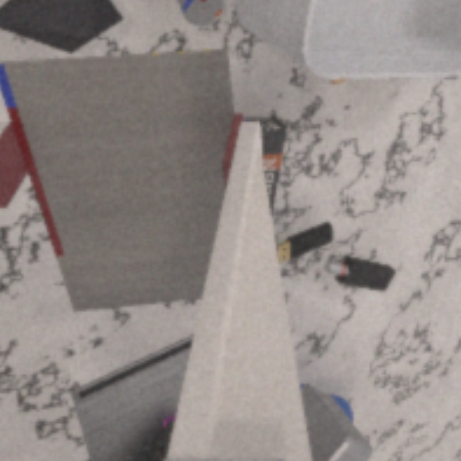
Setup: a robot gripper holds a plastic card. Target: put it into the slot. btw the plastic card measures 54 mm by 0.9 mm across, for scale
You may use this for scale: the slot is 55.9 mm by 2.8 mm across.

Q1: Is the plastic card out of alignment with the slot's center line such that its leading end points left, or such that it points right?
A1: Right
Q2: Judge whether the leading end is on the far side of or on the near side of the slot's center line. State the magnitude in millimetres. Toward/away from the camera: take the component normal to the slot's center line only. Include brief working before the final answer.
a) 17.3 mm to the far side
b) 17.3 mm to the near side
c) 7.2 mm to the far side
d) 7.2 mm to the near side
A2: Leading end at [164, 302], slot at [162, 355]
Gap along the axis ≈ 29.3 mm
Pushed straight in, it lands at [176, 368]
Its miss has a component of 16.0 px to the near side
Scale that way ≈ 2.22 px/mm
Offset = 16.0 / 2.22 = 7.2 mm
Answer: d
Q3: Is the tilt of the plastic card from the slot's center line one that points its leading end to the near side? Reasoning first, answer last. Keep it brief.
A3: If it were straight, the plastic card would be seen about 49° from end-on
It's seen about 43° from end-on
Its back end leans 49 - 43 = 6° to the near side, so its leading end points to the far side
Answer: No
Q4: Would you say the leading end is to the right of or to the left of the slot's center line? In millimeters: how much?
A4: Right, 3.5 mm
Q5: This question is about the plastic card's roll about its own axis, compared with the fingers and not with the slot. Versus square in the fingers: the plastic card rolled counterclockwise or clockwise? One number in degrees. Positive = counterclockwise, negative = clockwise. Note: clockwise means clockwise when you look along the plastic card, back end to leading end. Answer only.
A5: 8
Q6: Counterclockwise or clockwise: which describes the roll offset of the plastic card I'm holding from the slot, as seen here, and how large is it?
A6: Clockwise, 27°.
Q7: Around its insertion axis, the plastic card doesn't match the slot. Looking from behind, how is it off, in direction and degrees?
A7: Clockwise by 27°
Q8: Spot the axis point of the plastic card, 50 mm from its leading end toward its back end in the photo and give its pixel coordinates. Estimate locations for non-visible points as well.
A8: [137, 175]
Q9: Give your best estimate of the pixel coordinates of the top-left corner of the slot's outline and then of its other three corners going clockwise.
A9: [77, 391], [234, 318], [238, 323], [80, 397]
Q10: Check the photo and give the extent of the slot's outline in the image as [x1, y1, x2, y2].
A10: [77, 318, 238, 397]
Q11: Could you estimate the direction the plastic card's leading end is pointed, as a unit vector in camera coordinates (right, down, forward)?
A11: [-0.01, 0.81, 0.58]
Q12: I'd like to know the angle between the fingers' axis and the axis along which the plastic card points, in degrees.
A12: 90°
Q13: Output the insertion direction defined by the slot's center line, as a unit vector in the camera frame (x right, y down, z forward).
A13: [0.00, 0.87, 0.49]
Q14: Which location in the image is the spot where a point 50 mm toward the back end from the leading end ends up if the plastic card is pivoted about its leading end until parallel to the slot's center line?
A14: [140, 164]
